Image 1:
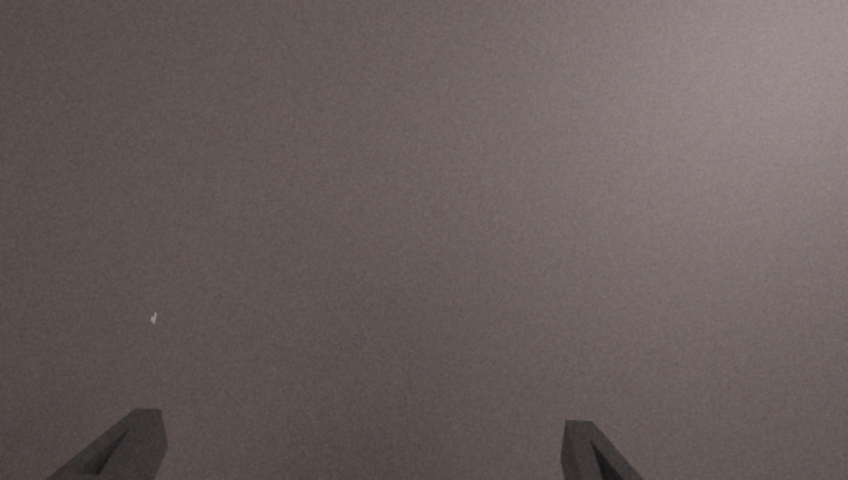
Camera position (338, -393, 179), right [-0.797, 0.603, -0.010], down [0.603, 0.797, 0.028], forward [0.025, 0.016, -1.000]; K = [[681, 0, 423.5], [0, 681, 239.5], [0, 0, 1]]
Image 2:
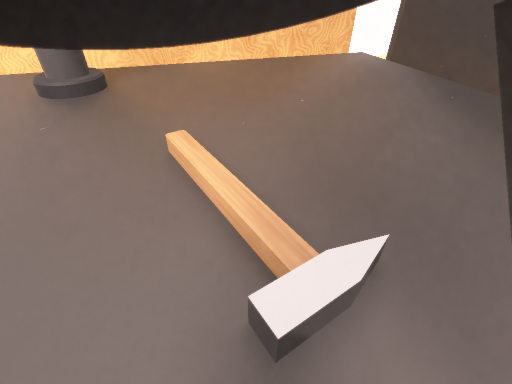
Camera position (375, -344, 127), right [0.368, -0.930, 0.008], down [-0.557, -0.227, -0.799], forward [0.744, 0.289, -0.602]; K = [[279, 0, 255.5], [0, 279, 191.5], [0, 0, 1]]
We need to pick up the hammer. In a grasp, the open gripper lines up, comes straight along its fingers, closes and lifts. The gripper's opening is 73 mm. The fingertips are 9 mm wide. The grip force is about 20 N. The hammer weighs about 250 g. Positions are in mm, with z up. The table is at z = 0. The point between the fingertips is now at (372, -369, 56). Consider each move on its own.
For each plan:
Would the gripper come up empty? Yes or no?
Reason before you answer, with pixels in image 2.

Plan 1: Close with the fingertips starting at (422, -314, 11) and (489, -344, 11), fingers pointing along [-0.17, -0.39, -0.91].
Open fingertips: (228, 338) and (329, 244)
Their height above the table: 11 mm
Way in: clear.
The fingers overlap it by 10 mm from their tips.
Width at the pads: 47 mm
Once gripped, the pads press on it about 10° from head-on.
Weight: about 250 g
Center of mass: (301, 272)
The pads can hold that.
Answer: No

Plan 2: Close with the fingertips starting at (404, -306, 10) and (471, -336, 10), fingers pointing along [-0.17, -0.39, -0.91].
Open fingertips: (188, 377) and (308, 265)
Their height above the table: 10 mm
Way in: a finger hits the hammer at (298, 251).
Answer: Yes
